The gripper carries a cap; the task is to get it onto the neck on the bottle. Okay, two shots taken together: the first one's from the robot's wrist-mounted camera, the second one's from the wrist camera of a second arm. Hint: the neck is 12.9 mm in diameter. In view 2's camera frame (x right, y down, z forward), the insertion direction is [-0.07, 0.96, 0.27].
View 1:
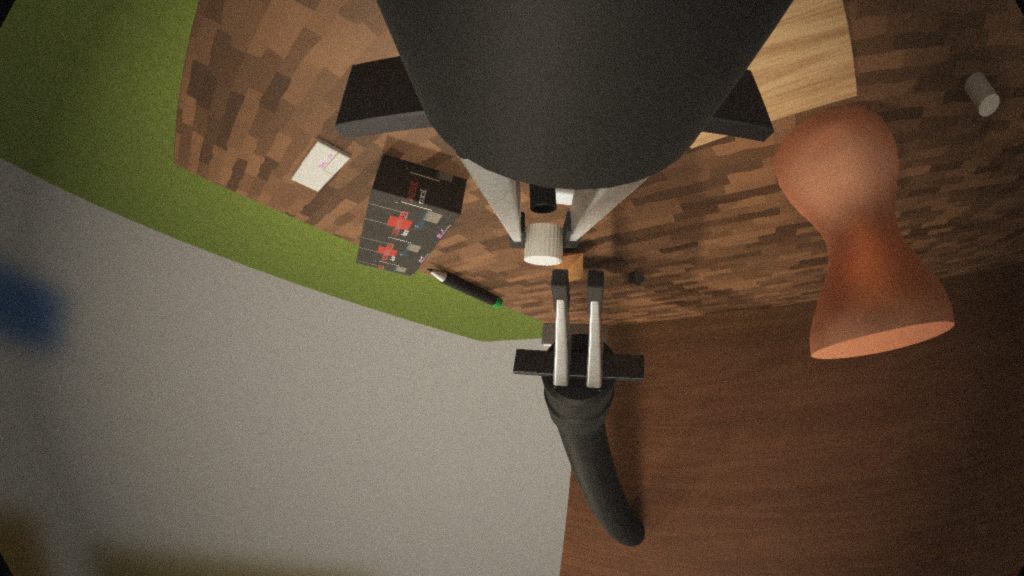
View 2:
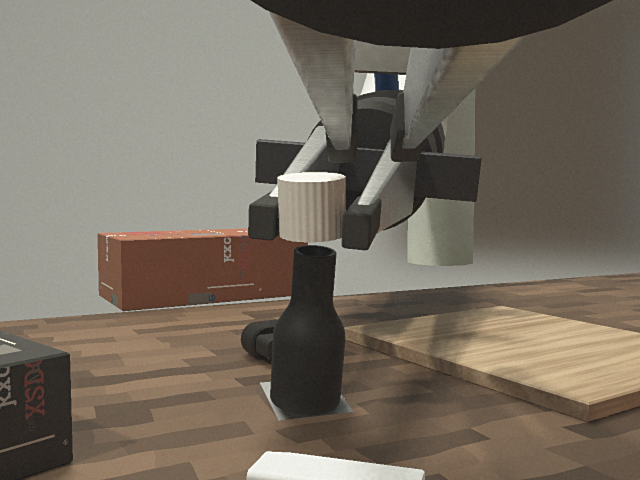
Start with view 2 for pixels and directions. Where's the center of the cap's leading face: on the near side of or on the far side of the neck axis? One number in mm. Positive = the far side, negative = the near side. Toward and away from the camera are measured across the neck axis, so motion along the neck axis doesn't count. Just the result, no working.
-8.9
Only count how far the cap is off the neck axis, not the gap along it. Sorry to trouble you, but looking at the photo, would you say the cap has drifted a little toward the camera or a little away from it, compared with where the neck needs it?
toward
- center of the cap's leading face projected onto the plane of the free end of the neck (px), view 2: (311, 259)
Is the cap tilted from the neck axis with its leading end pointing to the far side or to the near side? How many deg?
2° to the near side
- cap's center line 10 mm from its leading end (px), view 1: (543, 248)
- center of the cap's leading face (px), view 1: (544, 229)
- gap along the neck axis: 7.4 mm
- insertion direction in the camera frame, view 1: [-0.02, -0.99, 0.15]
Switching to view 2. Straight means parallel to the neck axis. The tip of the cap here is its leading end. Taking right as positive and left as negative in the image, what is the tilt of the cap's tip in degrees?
5°
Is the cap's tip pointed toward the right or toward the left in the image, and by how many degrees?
Toward the right, 5°
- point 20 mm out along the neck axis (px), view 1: (545, 248)
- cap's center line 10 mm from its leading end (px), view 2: (311, 199)
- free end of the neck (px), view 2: (315, 250)
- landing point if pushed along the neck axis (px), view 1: (544, 215)
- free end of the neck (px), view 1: (543, 209)
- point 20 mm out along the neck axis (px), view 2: (319, 185)
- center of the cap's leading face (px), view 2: (312, 234)
